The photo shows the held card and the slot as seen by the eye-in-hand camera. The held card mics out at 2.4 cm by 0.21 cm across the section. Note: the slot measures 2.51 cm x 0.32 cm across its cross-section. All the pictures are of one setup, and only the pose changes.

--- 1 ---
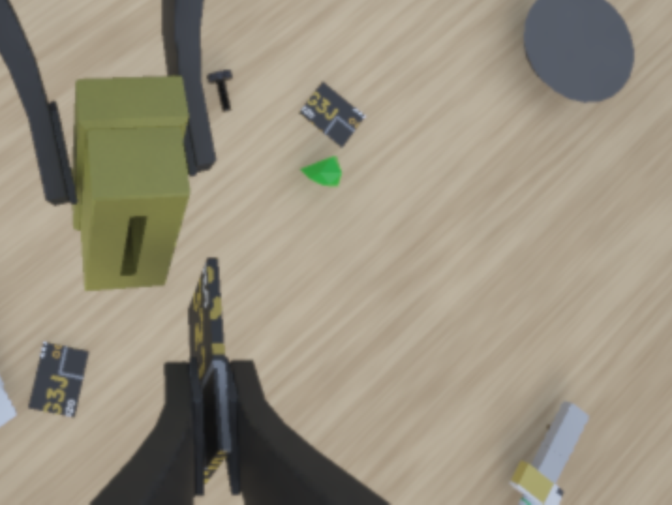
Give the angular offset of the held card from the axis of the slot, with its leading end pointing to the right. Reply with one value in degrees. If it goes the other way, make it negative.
6
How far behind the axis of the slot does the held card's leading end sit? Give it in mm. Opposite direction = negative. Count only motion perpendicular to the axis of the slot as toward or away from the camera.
8.4
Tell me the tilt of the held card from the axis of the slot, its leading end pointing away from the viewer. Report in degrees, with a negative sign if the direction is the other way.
1

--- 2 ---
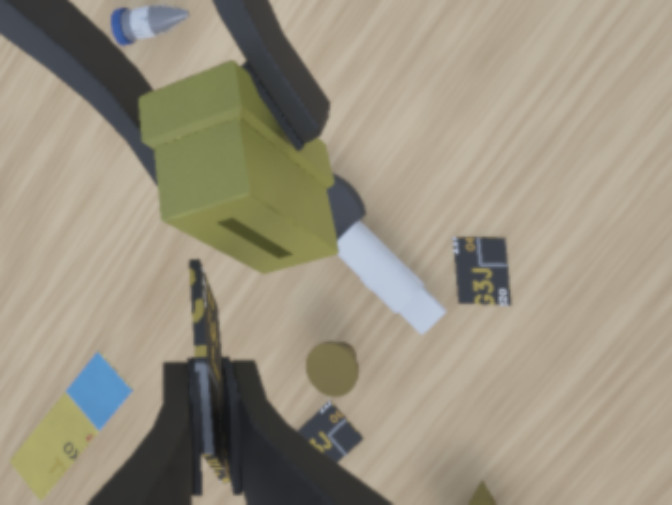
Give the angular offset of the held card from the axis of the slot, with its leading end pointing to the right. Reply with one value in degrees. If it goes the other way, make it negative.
2
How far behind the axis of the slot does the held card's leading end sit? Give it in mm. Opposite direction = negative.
11.7
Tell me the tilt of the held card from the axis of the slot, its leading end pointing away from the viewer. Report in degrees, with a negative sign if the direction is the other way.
5

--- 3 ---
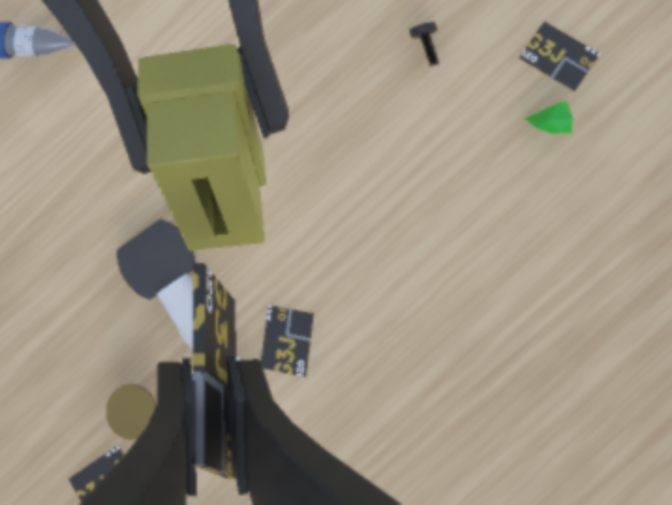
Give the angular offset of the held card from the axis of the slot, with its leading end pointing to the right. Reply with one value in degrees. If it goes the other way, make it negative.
3
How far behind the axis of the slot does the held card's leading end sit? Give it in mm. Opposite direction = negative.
0.3
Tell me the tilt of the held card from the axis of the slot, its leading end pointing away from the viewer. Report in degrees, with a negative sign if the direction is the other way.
-5

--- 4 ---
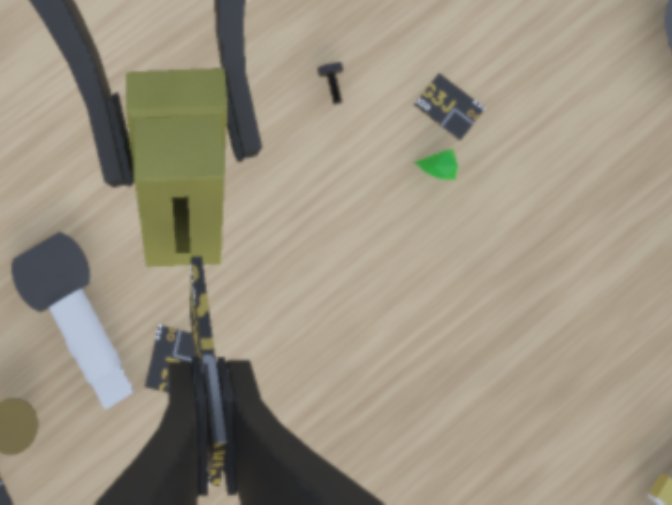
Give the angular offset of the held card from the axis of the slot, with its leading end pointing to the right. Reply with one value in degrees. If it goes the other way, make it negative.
-4
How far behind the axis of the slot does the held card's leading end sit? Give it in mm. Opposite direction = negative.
-0.6
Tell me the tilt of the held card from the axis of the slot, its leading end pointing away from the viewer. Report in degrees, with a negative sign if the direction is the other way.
4

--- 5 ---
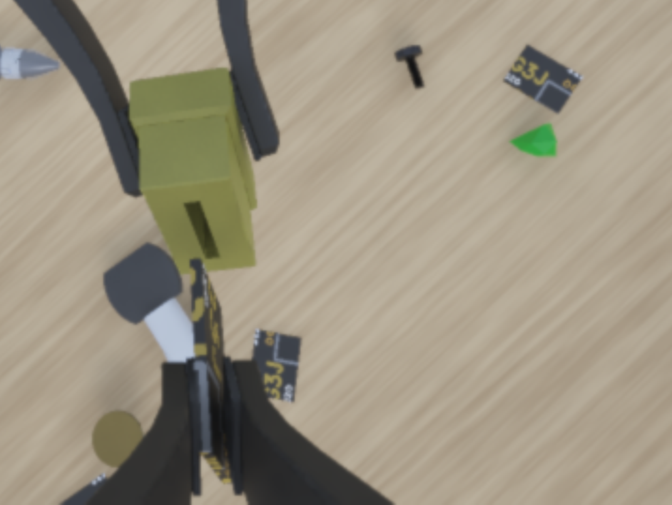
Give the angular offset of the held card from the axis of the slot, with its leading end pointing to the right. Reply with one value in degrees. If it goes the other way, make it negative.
0
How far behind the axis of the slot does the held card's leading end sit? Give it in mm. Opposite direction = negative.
0.2
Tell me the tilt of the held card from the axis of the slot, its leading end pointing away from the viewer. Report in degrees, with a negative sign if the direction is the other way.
0

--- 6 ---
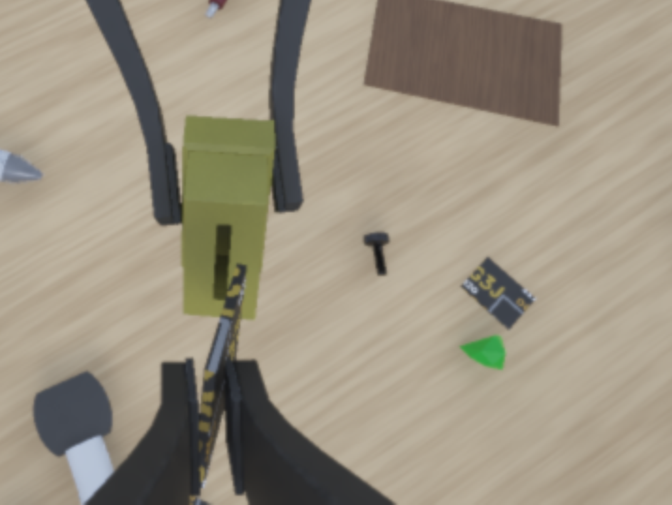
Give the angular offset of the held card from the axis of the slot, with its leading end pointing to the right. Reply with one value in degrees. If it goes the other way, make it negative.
9
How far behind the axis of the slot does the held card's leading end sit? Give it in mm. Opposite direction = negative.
-1.5
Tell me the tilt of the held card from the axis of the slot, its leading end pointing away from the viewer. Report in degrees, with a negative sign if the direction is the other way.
19

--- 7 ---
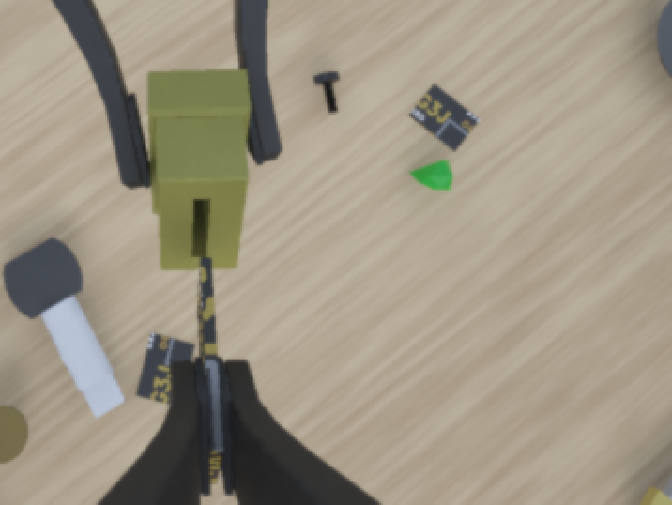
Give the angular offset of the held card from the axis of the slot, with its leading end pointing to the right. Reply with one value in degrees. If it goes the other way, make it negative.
0
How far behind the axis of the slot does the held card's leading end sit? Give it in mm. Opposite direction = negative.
0.0
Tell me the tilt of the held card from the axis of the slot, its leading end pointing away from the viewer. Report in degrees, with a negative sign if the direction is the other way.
0
